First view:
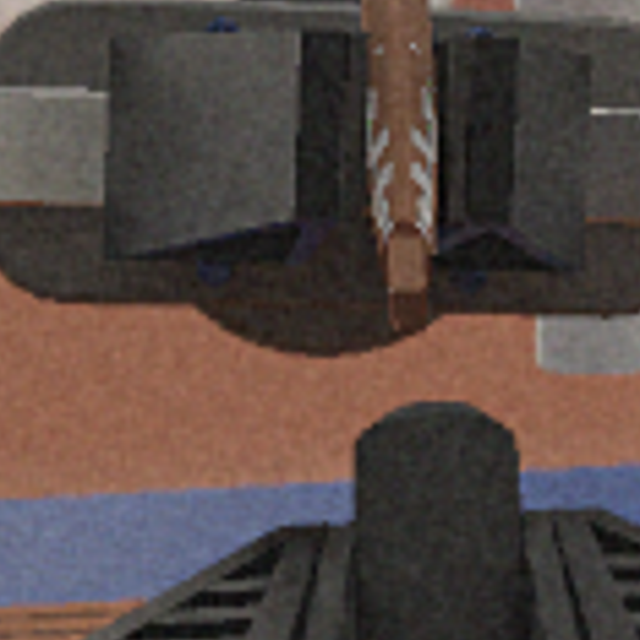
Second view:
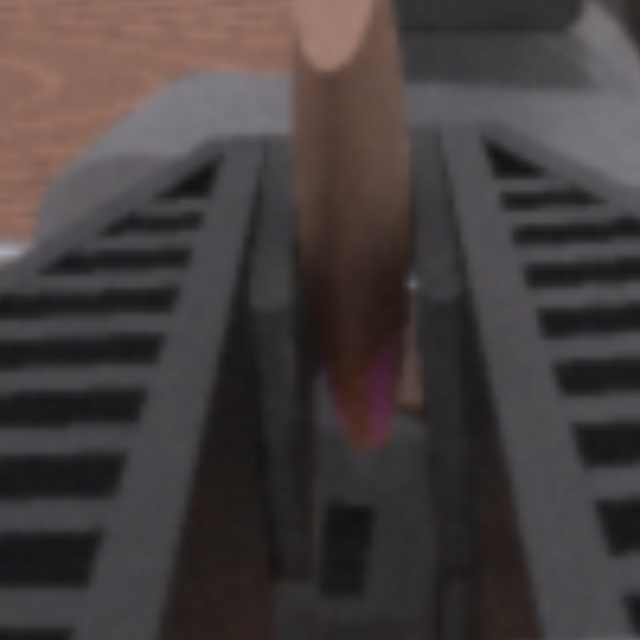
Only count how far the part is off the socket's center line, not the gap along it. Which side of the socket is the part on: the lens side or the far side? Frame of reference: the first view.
the lens side

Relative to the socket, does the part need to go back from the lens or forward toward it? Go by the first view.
Back from the lens, 5.7 mm.

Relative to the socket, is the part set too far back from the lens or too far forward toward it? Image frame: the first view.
Too far forward toward the lens, 5.7 mm.

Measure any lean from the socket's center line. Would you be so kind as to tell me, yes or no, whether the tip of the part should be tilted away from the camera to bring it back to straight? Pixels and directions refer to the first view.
Yes

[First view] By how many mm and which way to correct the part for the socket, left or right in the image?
2.3 mm right

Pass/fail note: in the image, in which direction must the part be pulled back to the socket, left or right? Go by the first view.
Right

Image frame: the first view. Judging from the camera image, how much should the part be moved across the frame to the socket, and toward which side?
2.3 mm toward the right
